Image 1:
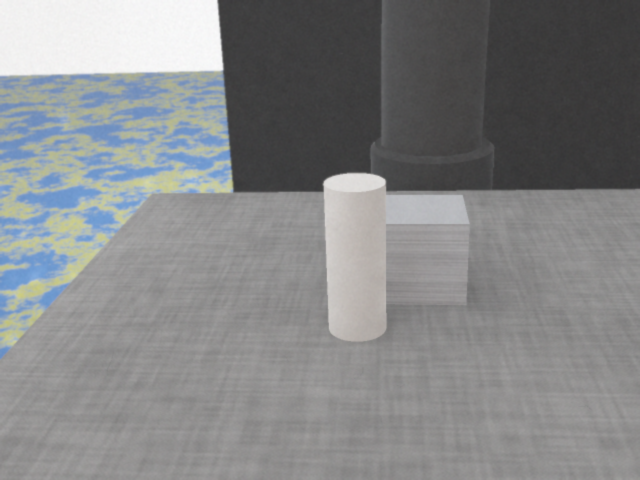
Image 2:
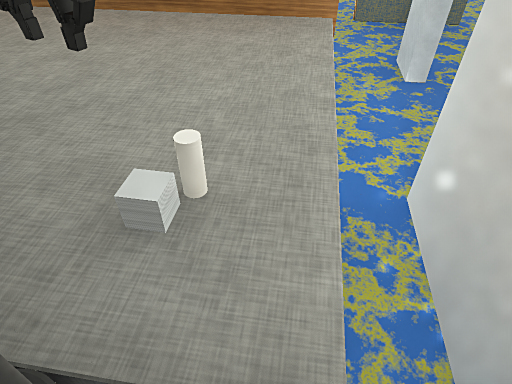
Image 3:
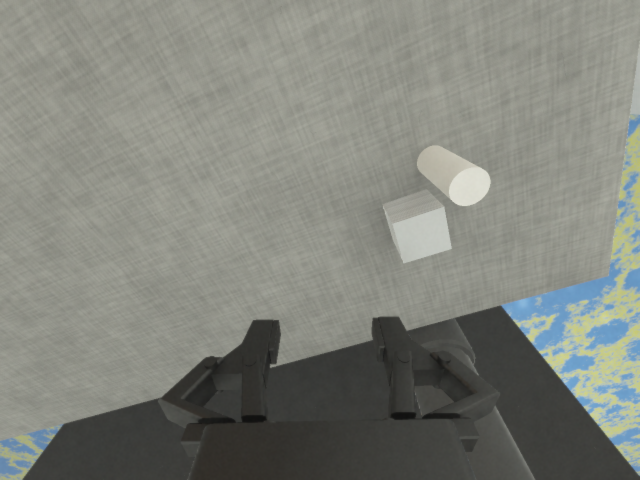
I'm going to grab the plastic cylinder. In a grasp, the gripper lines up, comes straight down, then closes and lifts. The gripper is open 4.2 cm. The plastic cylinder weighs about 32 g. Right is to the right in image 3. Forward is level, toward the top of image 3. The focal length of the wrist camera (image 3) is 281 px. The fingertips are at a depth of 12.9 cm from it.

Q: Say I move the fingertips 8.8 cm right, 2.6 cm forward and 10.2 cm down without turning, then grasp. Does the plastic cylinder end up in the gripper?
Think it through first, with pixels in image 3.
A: Open fingertips: (414, 194) and (472, 192)
Their height above the table: 4.7 cm
Way in: clear.
The fingers overlap it by 2.1 cm from their tips.
They only catch its edge, so the first finger pushes it aside.
Answer: No.

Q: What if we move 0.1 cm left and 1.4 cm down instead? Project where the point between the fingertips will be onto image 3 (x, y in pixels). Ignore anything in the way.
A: (322, 304)

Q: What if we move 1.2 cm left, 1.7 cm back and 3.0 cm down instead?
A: (304, 307)

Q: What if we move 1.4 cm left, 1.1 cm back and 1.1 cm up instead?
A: (294, 361)

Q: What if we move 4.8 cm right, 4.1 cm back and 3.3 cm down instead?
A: (400, 333)

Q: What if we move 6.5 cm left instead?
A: (183, 326)

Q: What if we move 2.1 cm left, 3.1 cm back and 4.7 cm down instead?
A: (292, 306)

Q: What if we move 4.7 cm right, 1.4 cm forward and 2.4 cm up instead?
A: (457, 346)

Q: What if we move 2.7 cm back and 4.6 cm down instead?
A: (323, 300)
